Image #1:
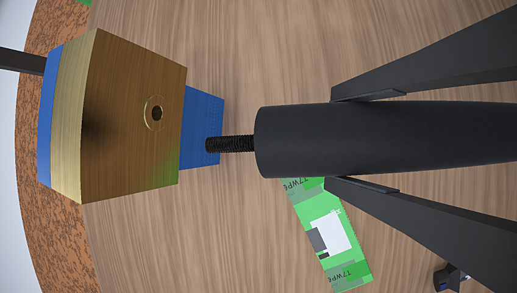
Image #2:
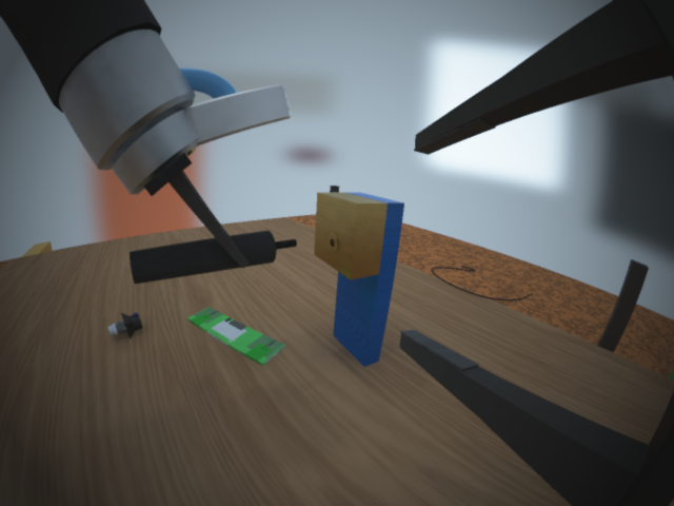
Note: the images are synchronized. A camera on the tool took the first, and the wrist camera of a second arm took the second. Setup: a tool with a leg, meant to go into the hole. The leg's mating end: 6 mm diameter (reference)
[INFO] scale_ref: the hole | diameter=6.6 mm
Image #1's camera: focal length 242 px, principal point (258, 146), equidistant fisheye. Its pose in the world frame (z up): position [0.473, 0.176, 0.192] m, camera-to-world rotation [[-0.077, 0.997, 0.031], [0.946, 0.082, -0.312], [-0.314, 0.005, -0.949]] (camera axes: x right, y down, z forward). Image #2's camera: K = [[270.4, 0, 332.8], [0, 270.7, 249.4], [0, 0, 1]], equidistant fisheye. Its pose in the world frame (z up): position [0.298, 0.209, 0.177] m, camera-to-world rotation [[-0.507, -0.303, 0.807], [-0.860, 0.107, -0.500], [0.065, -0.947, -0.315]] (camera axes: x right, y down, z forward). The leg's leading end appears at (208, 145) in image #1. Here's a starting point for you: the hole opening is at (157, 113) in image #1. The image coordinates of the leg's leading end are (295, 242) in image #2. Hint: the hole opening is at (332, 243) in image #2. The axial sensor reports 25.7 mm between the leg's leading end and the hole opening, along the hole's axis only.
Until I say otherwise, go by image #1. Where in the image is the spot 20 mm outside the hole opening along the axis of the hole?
(197, 113)
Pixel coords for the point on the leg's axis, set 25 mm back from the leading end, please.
(276, 141)
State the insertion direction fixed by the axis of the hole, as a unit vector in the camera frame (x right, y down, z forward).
[-0.95, -0.08, 0.31]
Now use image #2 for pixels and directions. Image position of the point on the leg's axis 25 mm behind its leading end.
(264, 247)
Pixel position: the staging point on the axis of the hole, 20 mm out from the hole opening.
(308, 245)
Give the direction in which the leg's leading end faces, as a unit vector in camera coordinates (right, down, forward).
[0.79, -0.14, 0.60]
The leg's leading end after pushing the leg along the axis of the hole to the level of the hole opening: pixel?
(325, 239)
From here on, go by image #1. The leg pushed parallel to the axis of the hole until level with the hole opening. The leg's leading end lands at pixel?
(156, 140)
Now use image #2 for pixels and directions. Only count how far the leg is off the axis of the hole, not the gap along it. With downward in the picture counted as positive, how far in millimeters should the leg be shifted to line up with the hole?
+3.2 mm
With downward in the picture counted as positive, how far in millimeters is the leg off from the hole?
-3.2 mm
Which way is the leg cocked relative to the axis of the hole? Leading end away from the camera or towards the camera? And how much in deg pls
6.7° away
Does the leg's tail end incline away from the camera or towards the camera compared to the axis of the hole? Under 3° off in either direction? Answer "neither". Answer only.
towards
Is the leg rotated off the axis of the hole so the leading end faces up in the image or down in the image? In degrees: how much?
2.0° up
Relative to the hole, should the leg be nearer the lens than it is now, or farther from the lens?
Nearer
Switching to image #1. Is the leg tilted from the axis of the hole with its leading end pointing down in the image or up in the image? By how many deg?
7.0° down
